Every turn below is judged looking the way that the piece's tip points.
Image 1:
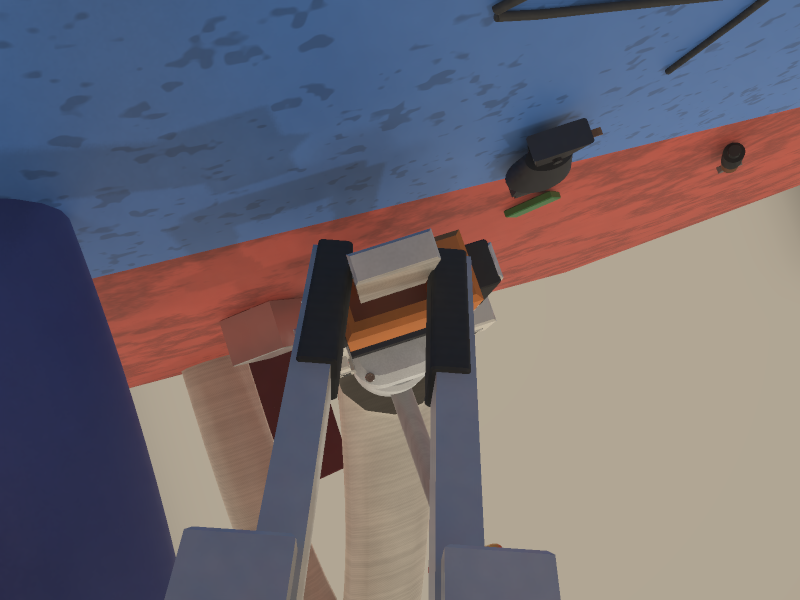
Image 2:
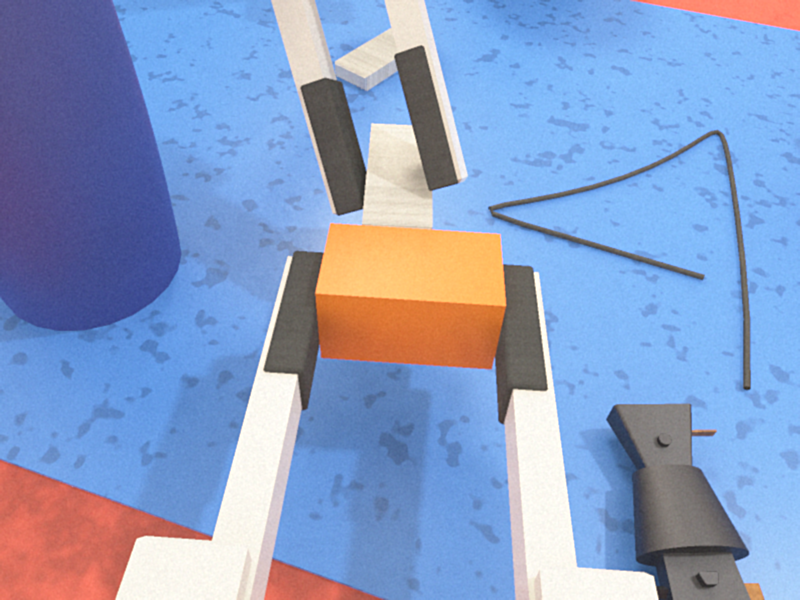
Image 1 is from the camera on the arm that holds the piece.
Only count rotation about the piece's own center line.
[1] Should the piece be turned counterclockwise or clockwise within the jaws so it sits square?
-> Clockwise

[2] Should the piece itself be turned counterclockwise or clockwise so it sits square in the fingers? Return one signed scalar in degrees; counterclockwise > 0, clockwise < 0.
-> -22

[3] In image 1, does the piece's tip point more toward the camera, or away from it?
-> Away

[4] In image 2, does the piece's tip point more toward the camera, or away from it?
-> Toward
